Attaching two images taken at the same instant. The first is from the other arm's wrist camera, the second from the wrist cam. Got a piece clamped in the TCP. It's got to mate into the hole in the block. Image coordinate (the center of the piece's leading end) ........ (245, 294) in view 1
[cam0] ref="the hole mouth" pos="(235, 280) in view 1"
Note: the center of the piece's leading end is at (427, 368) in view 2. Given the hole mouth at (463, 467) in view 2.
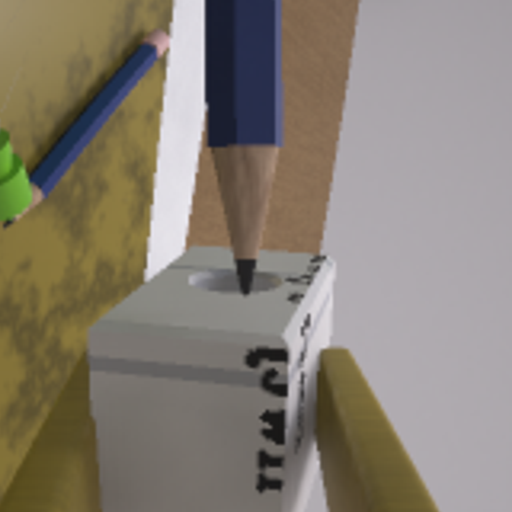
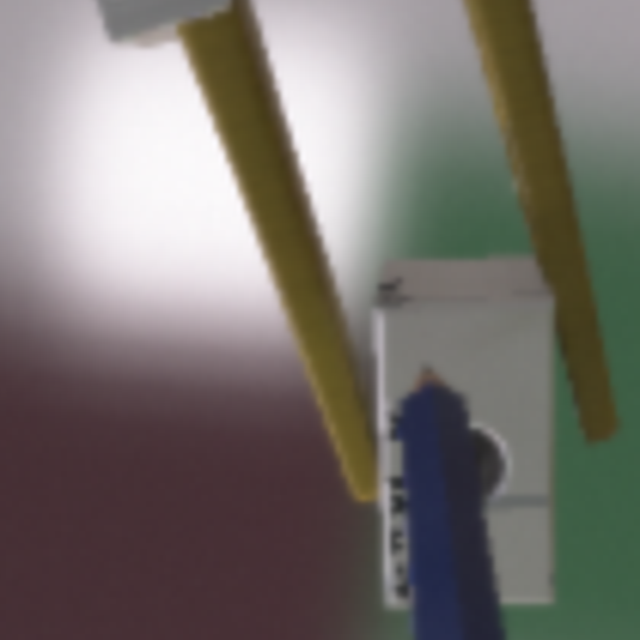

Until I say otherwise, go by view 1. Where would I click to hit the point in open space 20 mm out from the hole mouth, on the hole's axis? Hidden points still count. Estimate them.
(238, 134)
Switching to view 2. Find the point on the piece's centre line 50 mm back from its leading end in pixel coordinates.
(445, 525)
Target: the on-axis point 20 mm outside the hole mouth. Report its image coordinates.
(465, 515)
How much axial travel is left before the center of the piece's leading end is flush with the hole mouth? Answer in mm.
2.3 mm
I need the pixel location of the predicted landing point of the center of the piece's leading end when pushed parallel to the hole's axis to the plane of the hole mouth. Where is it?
(427, 364)
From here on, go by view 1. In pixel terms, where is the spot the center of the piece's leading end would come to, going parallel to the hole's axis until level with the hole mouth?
(245, 312)
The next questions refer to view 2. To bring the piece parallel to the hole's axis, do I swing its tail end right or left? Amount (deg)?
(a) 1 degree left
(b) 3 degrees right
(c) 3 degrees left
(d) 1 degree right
c
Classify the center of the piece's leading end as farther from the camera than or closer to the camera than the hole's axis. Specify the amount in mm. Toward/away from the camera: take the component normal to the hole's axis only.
Closer, 14.6 mm
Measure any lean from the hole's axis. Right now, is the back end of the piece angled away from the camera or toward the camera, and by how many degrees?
Away from the camera, 5 degrees
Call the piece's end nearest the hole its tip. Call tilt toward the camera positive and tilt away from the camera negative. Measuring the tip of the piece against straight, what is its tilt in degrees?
+5°
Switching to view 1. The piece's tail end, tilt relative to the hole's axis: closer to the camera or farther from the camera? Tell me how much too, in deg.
Farther, 6 degrees
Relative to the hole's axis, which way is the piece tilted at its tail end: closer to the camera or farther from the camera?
Farther
